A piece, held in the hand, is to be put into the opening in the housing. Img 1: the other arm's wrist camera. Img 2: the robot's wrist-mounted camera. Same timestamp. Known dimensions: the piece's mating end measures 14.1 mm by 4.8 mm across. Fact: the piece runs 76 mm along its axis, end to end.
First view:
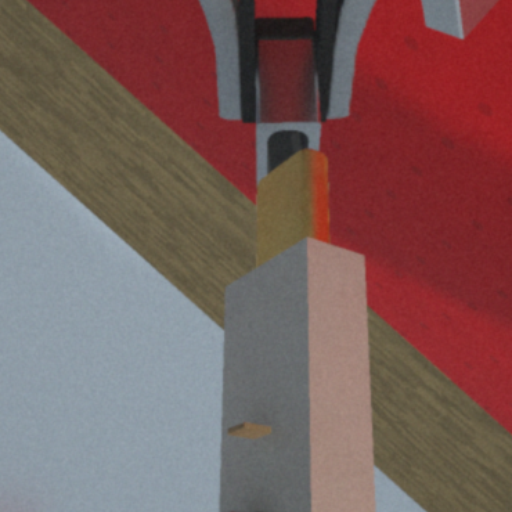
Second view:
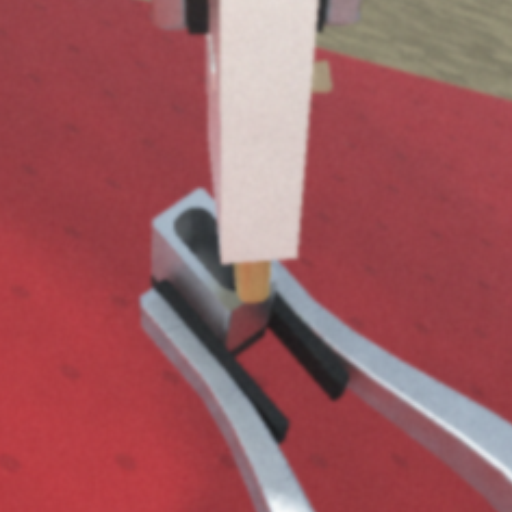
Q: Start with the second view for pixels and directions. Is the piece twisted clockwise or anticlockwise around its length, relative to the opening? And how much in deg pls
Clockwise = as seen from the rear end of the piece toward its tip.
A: 34° clockwise
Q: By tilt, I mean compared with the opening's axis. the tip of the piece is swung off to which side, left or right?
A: right
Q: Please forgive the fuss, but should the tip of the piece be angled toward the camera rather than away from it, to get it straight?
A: No
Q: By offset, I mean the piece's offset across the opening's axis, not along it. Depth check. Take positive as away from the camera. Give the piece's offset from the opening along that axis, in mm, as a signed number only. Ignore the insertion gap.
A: -5.3
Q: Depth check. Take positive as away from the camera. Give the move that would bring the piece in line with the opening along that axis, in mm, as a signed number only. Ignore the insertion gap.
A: +5.3
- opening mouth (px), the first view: [287, 162]
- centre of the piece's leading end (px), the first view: [291, 170]
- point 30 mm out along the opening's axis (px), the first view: [294, 323]
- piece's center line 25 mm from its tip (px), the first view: [292, 324]
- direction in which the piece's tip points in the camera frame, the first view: [0.00, -0.91, 0.41]
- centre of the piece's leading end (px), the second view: [249, 263]
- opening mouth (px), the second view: [215, 248]
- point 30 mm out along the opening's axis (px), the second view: [227, 149]
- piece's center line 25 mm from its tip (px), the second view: [252, 161]
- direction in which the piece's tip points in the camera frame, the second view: [0.00, 0.50, 0.87]
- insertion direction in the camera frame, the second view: [-0.07, 0.40, 0.91]
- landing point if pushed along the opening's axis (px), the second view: [245, 284]
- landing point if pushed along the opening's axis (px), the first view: [289, 131]
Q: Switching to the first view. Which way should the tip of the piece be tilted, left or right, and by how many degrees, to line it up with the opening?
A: Left, 2 degrees
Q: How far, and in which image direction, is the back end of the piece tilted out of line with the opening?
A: 2° to the left
